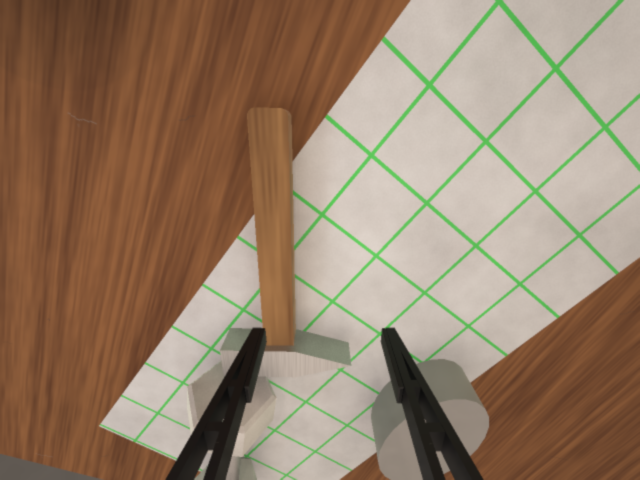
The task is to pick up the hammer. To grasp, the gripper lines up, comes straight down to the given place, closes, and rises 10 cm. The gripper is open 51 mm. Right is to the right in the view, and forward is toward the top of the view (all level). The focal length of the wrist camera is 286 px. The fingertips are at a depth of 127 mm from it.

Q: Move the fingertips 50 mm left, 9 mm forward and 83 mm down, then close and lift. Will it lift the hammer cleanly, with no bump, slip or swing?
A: No.

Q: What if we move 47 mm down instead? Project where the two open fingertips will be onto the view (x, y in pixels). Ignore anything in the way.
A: (280, 281) and (366, 281)

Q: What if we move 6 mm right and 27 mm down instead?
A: (287, 299) and (383, 299)

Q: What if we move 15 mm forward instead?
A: (263, 307) and (383, 307)

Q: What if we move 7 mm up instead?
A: (263, 345) and (384, 345)
